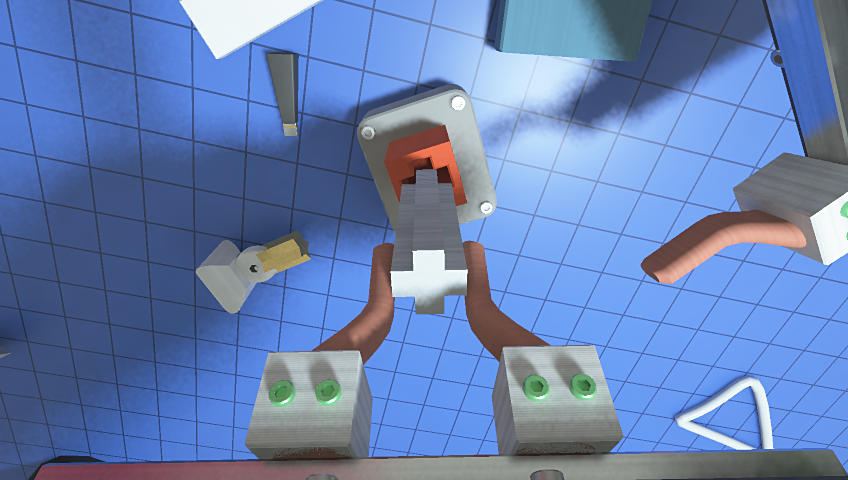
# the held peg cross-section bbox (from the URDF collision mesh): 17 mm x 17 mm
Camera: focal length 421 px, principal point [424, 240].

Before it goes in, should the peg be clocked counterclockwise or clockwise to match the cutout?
counterclockwise
